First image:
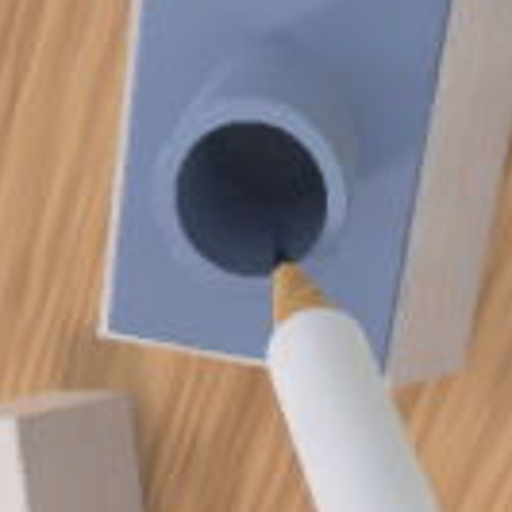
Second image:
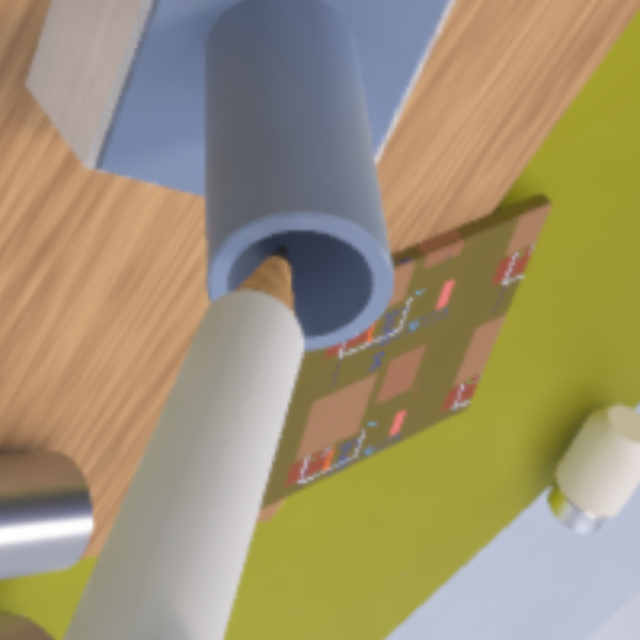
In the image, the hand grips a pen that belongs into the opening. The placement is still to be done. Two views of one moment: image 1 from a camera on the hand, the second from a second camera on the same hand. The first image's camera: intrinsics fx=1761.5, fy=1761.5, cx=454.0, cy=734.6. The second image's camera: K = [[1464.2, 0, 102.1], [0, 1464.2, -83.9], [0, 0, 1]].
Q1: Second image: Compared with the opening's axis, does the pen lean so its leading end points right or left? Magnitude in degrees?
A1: right, 10°

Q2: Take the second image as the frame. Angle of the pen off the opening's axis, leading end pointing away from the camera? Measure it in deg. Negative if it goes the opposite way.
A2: 19

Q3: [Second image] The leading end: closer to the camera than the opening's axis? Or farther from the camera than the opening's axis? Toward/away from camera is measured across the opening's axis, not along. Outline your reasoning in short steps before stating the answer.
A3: The second image: leading end at [283, 249], opening at [299, 285]
The first image: leading end at [278, 251], opening at [251, 200]
Let g be the gap along the axis, d the offset away from the second image's camera, and s the offset to the right in the second image
s ≈ -1.6 mm
In the second image it looks -4.1 mm out along the axis: 0.69 g + 0.72 d = -4.1
In the first image it looks 3.9 mm out along the axis: 0.21 g - 0.8 d + 0.57 s = 3.9
Solving: g = 0.3 mm, d = -5.9 mm
=> closer
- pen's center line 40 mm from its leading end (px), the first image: [357, 457]
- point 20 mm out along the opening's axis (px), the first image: [235, 241]
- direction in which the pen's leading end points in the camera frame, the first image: [-0.26, -0.68, 0.69]
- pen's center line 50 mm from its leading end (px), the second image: [191, 508]
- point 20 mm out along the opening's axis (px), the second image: [311, 423]
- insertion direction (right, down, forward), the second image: [0.05, -0.50, 0.87]
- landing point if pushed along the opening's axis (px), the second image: [282, 247]
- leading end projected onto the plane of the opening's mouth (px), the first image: [278, 251]
